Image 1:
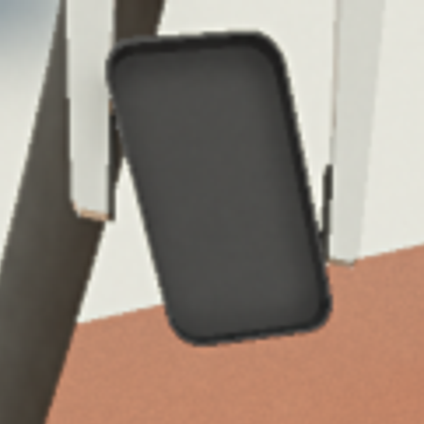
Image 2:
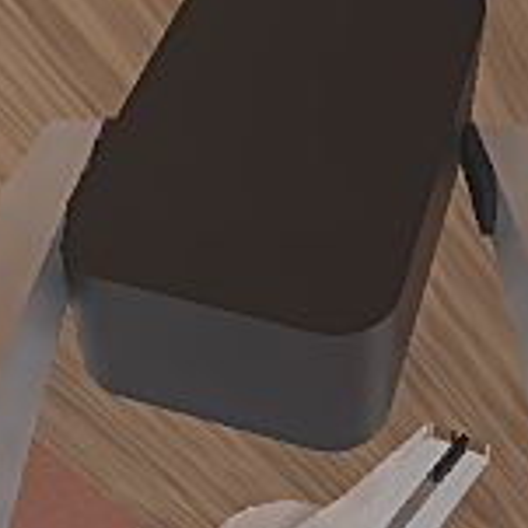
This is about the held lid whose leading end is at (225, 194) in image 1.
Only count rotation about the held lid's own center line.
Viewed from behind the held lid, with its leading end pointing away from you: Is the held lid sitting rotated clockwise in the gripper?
Yes
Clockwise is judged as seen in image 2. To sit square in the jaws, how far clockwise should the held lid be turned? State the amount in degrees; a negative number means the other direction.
-17
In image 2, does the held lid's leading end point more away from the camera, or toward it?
Away
